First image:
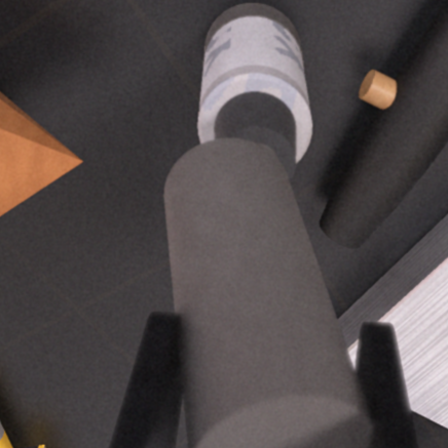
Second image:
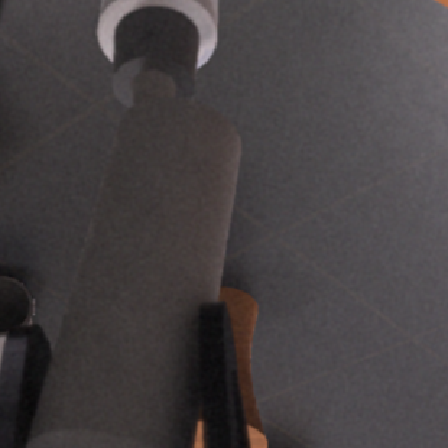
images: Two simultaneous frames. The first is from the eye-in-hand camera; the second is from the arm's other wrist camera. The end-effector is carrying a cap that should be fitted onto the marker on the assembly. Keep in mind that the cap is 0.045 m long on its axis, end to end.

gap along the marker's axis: 3.0 mm
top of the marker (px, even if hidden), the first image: x=256, y=188
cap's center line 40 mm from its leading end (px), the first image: x=275, y=414
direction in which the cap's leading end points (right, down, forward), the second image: [0.16, -0.66, 0.73]
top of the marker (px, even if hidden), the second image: x=150, y=121

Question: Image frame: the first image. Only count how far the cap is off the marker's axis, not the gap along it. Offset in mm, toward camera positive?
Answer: 0.8 mm

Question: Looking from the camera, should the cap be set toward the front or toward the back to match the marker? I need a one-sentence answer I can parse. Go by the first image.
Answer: It should be set toward the back.
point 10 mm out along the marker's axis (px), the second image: x=145, y=177

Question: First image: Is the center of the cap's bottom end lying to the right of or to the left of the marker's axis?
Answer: left

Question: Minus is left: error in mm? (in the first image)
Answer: -4.1 mm
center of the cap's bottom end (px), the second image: x=179, y=138
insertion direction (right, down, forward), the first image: [-0.05, -0.68, 0.73]
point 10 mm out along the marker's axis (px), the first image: x=258, y=228
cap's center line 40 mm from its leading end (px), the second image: x=117, y=419
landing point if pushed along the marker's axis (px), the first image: x=227, y=183
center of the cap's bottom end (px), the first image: x=227, y=194
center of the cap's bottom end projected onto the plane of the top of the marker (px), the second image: x=180, y=122

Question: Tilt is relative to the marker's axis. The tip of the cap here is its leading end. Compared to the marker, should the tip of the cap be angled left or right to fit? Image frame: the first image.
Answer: Right.

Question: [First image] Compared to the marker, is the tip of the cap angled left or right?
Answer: Left.

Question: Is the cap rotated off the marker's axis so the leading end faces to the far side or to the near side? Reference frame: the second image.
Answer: near side

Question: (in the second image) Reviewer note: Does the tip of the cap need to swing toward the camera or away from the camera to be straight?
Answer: The tip needs to swing 1.7° away from the camera.
